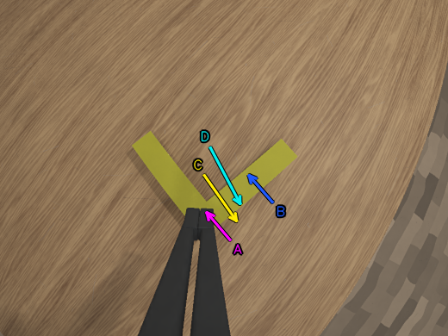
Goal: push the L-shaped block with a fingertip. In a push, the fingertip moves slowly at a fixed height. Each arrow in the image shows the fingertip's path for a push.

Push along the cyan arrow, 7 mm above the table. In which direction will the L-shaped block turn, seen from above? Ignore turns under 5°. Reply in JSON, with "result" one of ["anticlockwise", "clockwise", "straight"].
{"result": "clockwise"}

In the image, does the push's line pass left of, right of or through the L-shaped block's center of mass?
Right of it

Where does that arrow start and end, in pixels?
From (210, 147) to (240, 203)
